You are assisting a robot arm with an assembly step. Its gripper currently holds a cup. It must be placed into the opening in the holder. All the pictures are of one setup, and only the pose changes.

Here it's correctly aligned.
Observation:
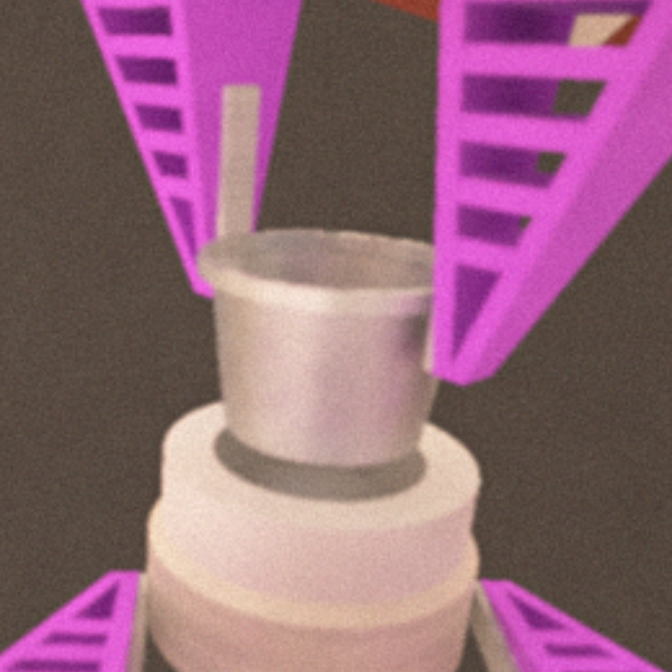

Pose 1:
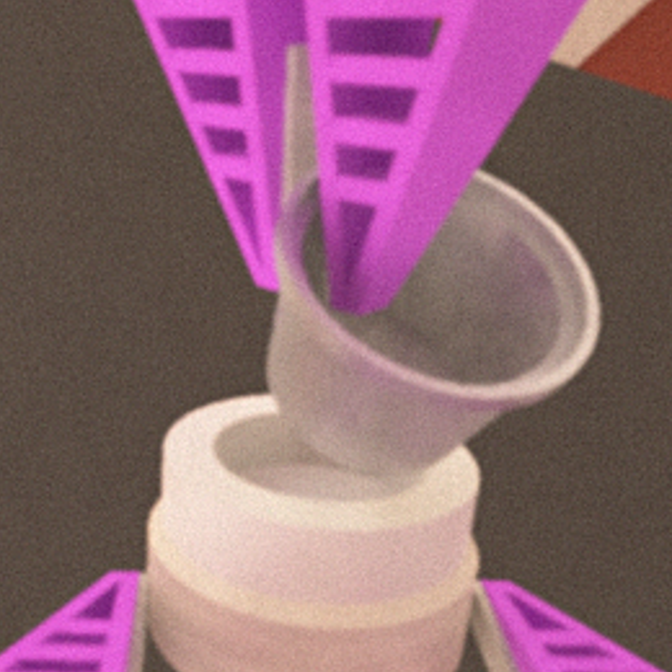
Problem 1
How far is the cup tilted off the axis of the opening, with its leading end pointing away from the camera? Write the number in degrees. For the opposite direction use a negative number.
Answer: 31
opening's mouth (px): (318, 451)

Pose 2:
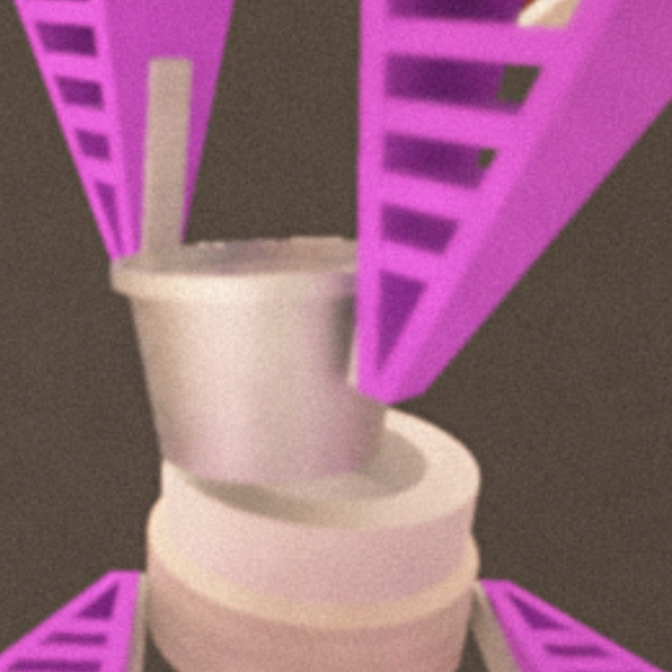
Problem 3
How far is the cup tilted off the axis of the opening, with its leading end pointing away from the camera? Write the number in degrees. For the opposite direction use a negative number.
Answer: -5
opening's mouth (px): (318, 451)

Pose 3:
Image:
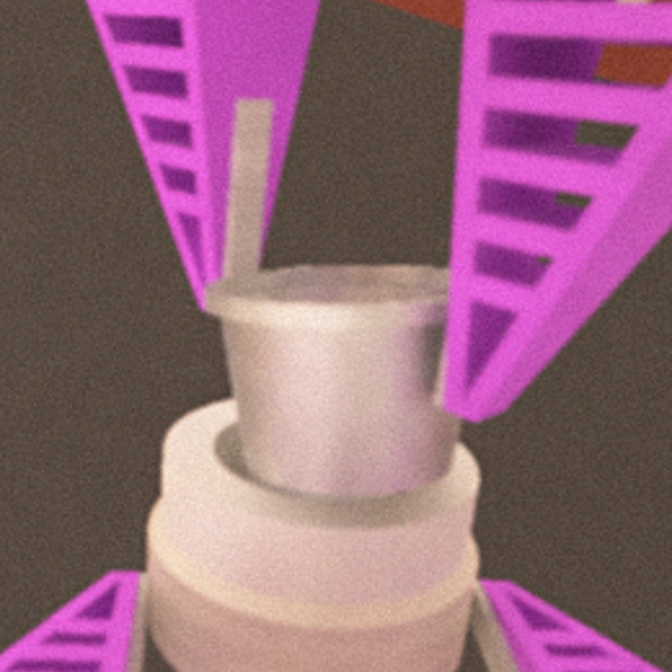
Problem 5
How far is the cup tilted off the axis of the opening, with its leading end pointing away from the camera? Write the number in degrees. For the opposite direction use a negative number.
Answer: -5
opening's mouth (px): (318, 451)

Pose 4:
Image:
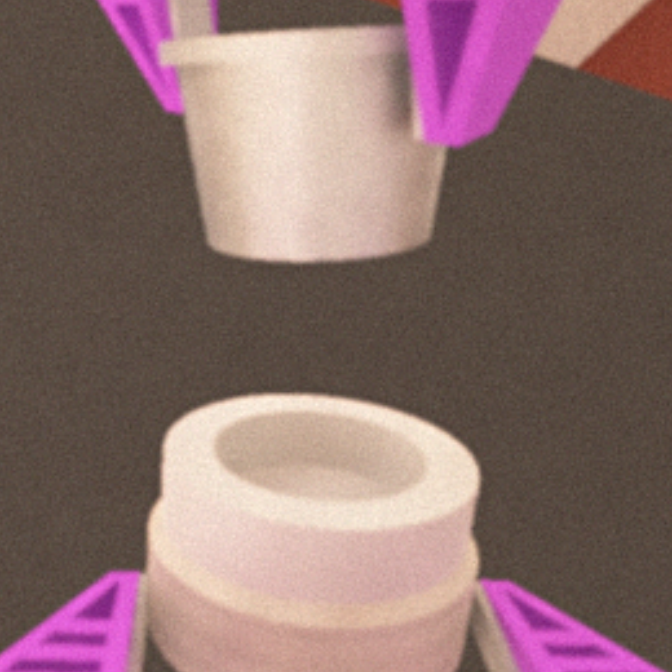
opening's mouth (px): (318, 451)

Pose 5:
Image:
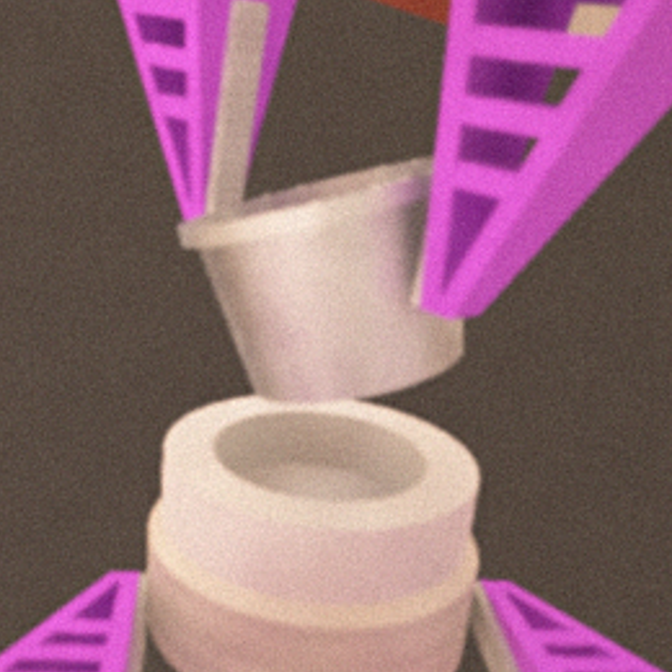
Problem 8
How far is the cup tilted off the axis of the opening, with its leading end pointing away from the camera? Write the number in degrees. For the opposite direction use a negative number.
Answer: -3
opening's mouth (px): (318, 451)

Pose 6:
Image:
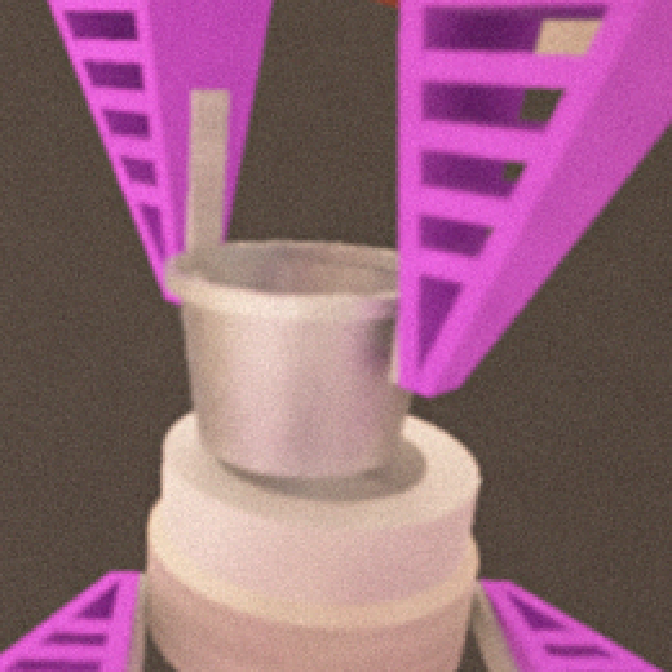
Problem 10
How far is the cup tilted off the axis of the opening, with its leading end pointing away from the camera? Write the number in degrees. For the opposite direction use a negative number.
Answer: -1
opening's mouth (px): (318, 451)

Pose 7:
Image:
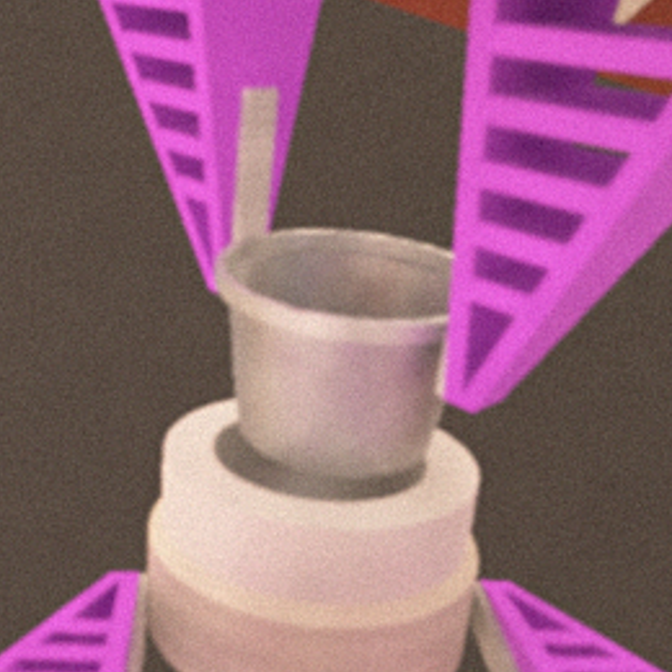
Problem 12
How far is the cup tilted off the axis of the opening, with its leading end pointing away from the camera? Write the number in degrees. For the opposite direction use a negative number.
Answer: 6
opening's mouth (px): (318, 451)
